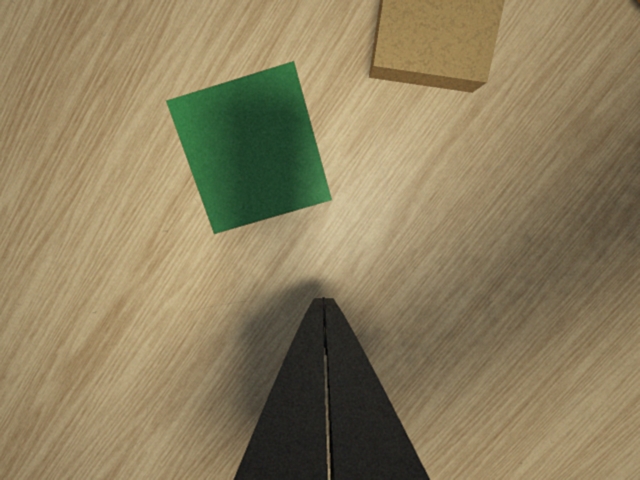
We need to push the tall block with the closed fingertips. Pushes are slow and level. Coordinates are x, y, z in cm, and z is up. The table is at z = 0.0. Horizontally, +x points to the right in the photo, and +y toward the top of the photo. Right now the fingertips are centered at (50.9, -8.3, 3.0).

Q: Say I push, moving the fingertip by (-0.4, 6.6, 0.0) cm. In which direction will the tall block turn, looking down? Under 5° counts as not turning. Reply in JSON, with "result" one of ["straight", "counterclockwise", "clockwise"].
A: {"result": "counterclockwise"}
